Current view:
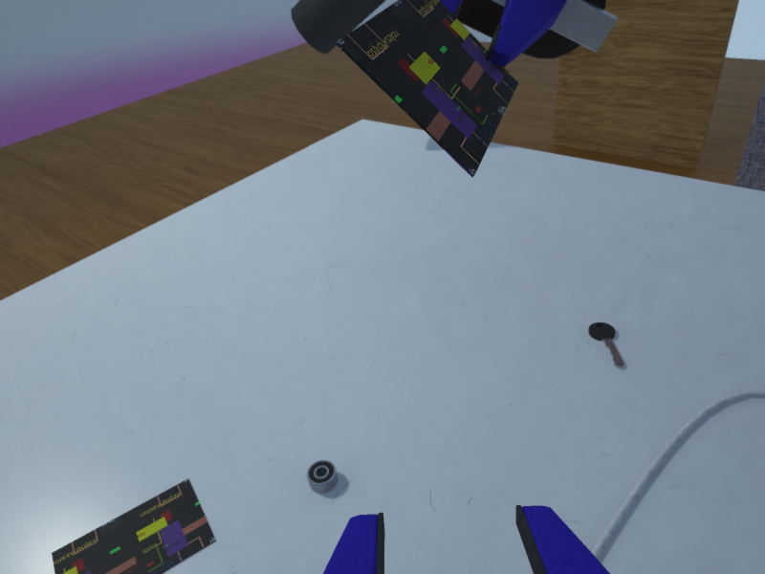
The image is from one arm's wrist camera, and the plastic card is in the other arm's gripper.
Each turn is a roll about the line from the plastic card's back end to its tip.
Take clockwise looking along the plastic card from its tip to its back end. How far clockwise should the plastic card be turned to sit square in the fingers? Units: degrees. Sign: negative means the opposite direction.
-17.5
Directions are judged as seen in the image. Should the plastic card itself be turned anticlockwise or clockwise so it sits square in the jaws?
anticlockwise
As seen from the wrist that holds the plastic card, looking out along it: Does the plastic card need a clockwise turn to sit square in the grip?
yes
